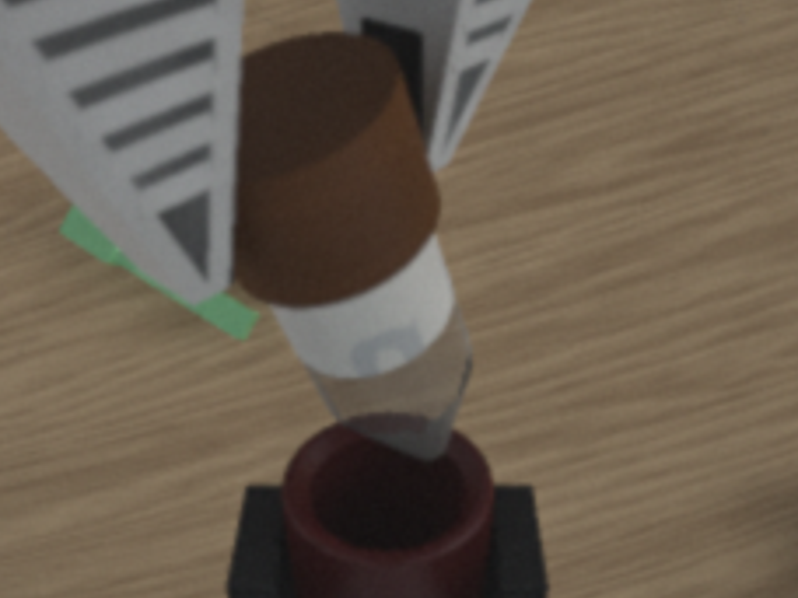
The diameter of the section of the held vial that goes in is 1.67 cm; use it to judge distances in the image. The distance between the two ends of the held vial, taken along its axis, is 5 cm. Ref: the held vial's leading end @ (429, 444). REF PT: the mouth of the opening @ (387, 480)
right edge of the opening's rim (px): (467, 480)
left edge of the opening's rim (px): (308, 480)
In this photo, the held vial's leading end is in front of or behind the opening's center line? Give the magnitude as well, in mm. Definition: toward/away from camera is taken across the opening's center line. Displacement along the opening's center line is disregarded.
4 mm behind
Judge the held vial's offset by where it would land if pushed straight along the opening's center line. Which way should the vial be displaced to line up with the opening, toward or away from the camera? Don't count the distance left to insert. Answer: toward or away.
toward
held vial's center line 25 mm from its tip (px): (368, 306)
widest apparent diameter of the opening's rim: 159 px
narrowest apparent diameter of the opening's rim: 115 px
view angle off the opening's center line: 43 deg
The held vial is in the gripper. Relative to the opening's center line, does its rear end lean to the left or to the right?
left
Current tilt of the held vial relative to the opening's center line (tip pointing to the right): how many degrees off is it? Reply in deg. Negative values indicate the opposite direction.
15
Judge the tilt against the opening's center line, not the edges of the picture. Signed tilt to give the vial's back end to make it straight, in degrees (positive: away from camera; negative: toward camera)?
+11°
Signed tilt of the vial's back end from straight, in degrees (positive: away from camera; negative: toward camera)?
-11°
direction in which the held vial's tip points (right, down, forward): [0.28, 0.70, 0.65]
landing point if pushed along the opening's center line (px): (429, 456)
